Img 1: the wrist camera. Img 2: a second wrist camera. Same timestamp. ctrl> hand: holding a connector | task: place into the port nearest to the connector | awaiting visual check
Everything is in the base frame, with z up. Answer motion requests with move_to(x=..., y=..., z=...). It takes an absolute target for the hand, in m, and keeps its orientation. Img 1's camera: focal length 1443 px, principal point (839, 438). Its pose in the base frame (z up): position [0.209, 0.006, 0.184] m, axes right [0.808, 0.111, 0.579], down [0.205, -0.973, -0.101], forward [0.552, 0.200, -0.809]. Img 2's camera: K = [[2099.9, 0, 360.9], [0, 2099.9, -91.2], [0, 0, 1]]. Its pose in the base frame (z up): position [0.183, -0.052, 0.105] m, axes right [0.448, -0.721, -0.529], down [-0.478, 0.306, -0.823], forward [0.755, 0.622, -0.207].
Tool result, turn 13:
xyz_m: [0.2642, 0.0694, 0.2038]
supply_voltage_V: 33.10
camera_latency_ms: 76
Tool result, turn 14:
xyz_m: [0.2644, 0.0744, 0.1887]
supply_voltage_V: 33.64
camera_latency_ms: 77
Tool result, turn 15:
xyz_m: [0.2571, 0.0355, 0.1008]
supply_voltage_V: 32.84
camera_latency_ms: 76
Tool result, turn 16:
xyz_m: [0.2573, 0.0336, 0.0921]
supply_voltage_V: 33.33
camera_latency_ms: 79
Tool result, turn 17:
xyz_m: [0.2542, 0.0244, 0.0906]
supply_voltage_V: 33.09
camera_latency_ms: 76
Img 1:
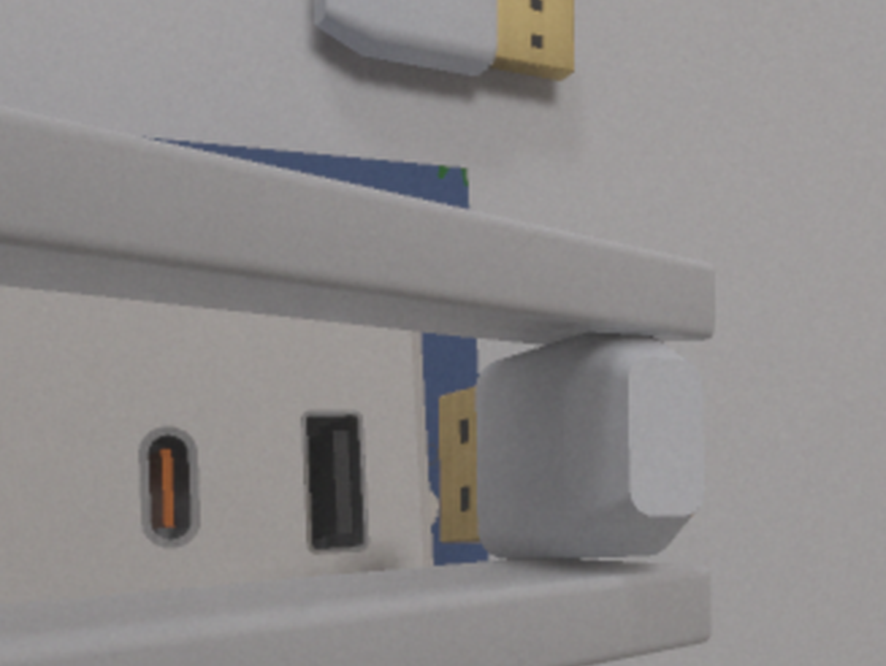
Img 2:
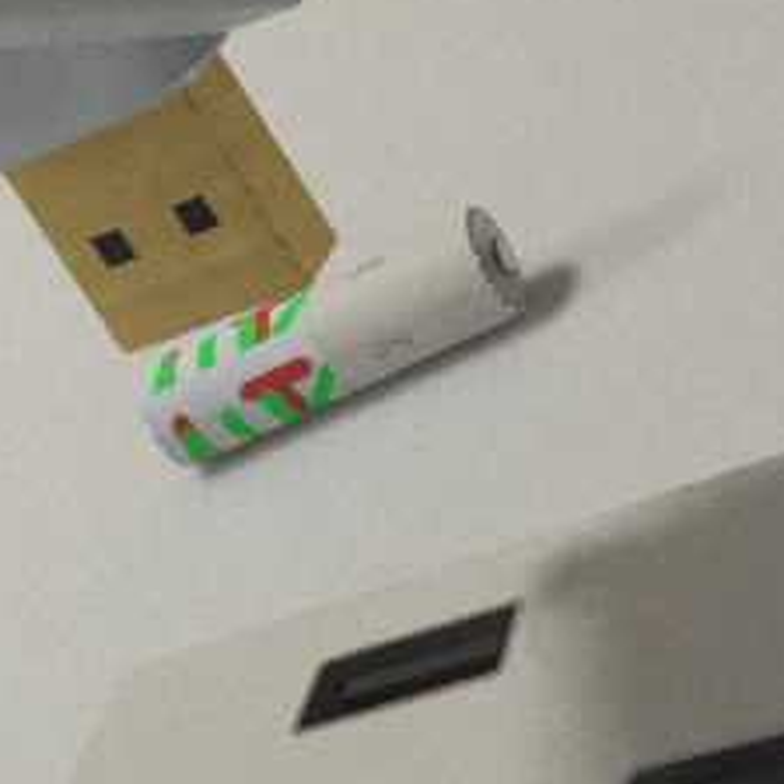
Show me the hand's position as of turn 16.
[0.2573, 0.0336, 0.0921]
